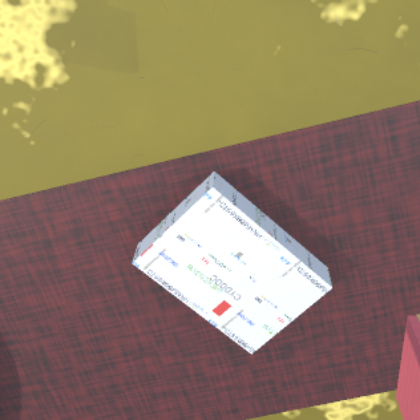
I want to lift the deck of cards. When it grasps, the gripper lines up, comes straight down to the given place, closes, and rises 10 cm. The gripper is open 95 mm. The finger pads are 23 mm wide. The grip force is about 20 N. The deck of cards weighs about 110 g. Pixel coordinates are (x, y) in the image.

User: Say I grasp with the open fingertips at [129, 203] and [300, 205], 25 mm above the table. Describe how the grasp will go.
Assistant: The fingers miss it, and close on air.
